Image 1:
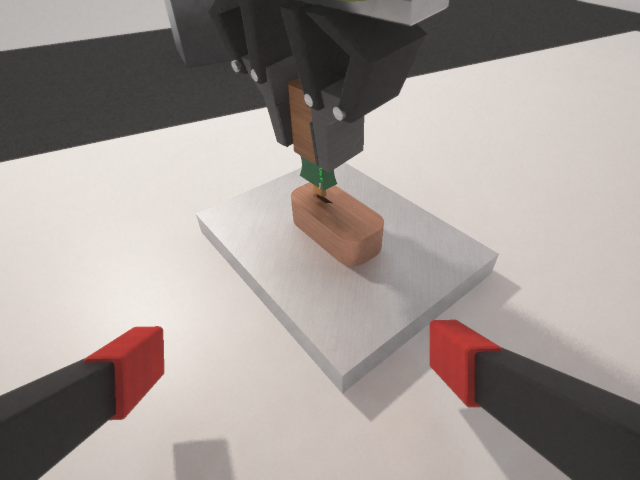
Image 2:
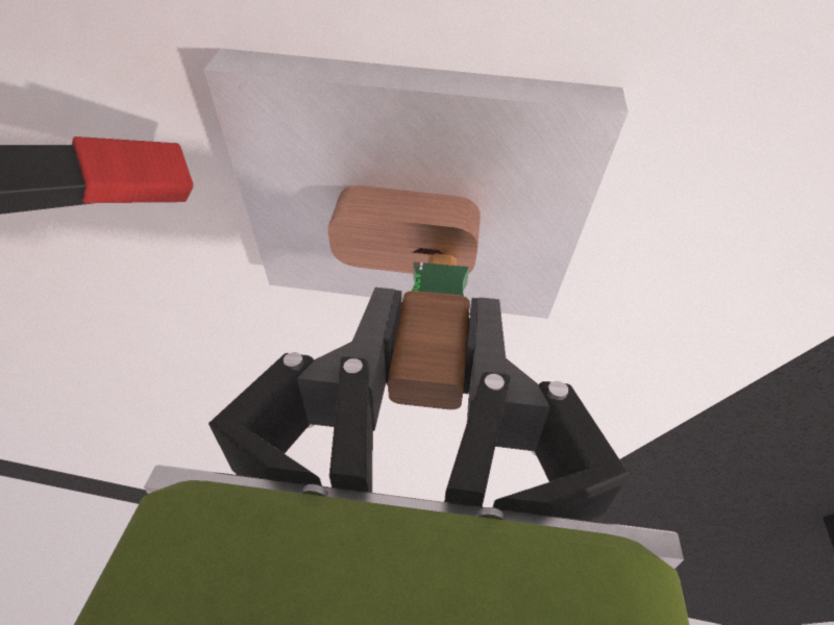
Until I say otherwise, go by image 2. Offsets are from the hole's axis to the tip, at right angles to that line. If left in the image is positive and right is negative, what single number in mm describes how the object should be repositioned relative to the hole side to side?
+4.7 mm
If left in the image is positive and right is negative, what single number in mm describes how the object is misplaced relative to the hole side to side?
-4.7 mm
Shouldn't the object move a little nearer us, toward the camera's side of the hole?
Yes
